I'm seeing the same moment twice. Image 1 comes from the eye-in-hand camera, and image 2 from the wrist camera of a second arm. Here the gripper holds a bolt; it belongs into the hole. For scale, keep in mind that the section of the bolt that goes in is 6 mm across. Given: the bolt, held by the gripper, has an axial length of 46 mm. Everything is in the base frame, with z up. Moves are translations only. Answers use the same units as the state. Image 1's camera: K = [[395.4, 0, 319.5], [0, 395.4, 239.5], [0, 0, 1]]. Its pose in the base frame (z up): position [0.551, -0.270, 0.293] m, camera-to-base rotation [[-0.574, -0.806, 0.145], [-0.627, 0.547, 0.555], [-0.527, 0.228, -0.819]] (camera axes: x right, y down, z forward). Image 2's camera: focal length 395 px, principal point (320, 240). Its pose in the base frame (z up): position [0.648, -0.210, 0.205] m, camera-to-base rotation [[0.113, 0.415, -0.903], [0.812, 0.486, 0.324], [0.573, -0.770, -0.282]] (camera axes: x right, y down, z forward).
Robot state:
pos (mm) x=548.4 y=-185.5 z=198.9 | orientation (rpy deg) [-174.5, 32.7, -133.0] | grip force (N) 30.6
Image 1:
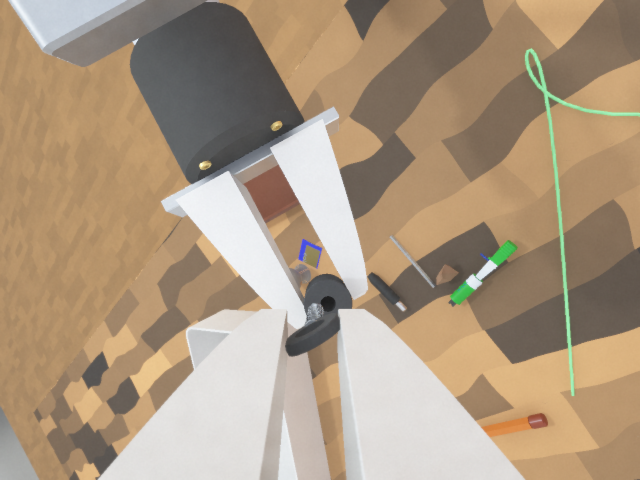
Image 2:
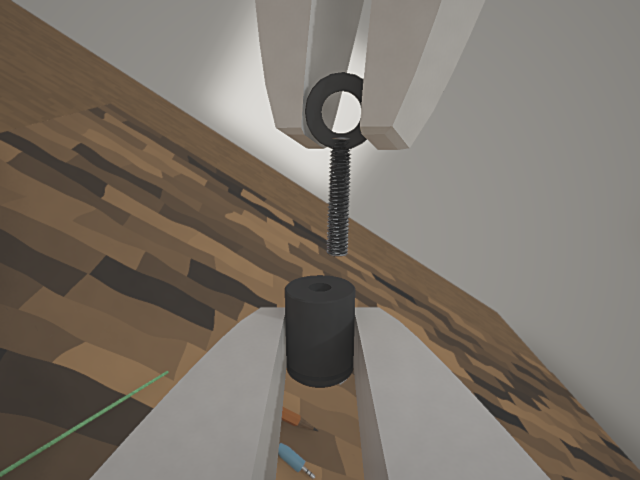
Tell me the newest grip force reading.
30.6 N

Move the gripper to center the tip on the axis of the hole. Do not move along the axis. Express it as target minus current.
x=-2.4 y=-3.5 z=-2.8

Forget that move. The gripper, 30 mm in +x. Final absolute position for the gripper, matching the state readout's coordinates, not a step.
x=578.4 y=-185.5 z=198.9
